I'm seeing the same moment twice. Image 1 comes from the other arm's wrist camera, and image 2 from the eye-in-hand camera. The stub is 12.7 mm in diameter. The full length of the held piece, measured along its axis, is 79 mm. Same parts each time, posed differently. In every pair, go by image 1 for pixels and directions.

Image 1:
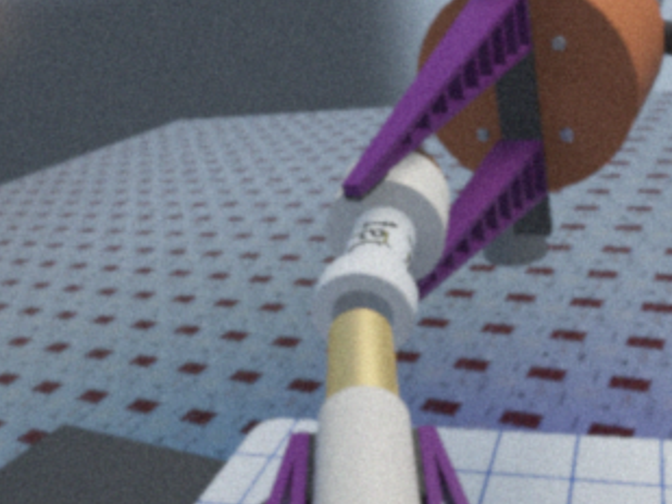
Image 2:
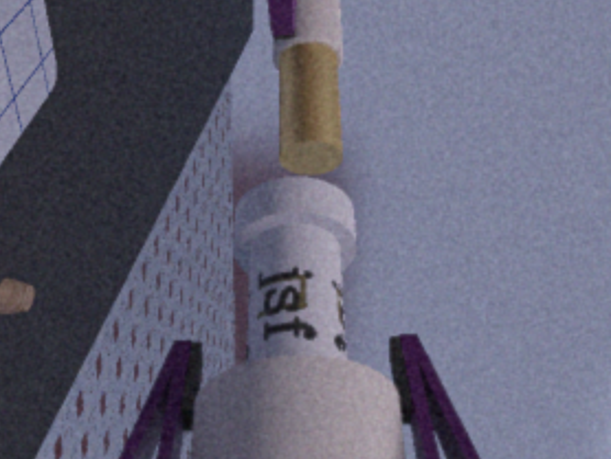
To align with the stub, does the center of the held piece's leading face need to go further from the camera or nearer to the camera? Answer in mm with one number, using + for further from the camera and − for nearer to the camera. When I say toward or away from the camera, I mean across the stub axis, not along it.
-3

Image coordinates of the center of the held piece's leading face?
(362, 317)

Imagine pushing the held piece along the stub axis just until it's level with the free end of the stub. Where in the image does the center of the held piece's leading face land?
(363, 351)

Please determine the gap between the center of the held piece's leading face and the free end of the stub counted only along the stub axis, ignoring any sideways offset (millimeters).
12

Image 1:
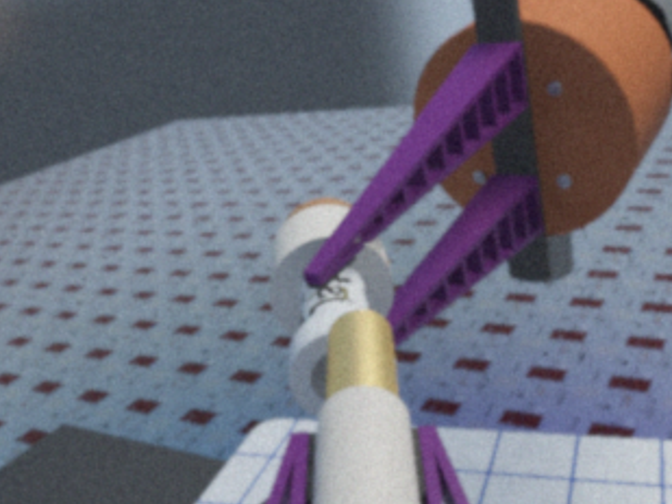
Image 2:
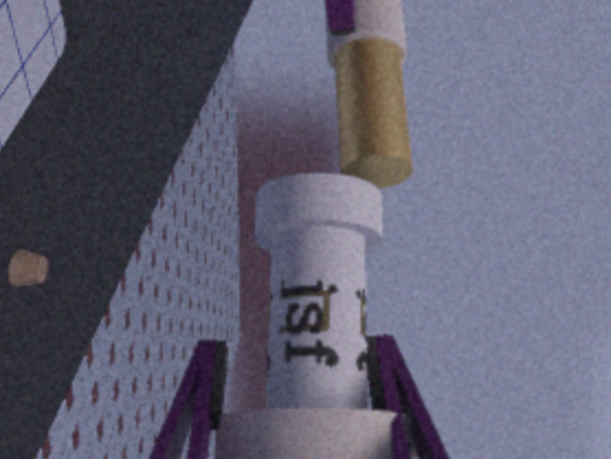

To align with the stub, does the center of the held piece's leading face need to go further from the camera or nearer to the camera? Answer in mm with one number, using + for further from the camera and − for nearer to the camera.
-11

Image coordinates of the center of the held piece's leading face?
(343, 377)

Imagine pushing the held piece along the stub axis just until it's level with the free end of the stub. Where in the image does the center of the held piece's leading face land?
(343, 382)

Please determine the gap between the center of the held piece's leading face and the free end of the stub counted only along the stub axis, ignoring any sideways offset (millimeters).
2

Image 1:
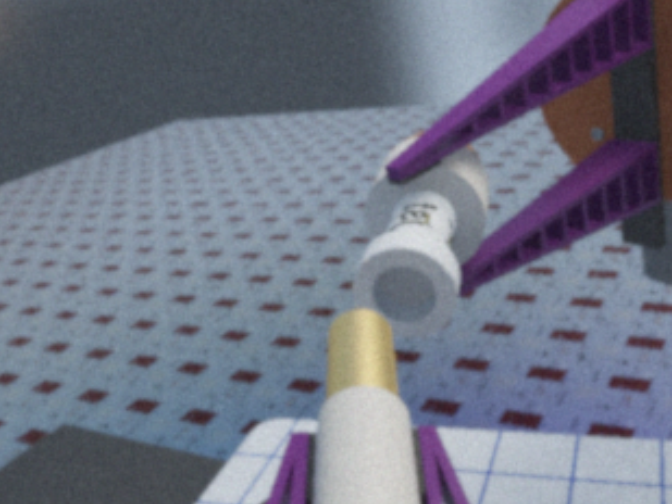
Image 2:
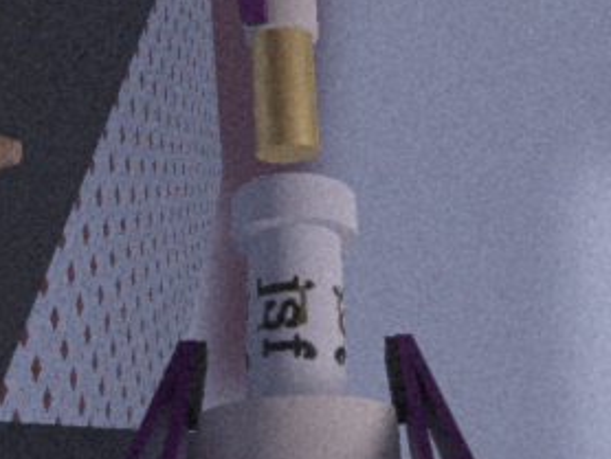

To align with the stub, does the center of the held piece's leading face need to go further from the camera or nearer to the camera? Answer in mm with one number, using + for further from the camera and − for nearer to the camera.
2

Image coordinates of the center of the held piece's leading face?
(404, 294)

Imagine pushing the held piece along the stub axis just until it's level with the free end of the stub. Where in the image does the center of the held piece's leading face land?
(408, 326)

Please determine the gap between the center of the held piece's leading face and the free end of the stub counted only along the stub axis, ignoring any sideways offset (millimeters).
12
